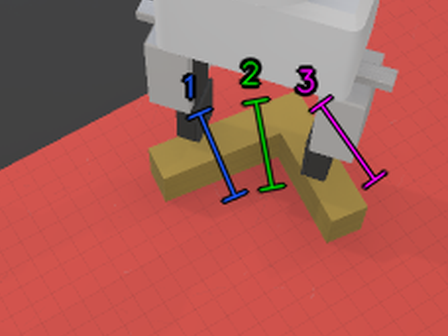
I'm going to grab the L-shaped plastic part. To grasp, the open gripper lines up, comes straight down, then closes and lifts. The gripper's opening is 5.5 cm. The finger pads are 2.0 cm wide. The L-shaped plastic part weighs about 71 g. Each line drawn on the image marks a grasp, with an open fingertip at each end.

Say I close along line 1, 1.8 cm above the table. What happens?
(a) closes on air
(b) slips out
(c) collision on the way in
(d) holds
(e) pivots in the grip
d
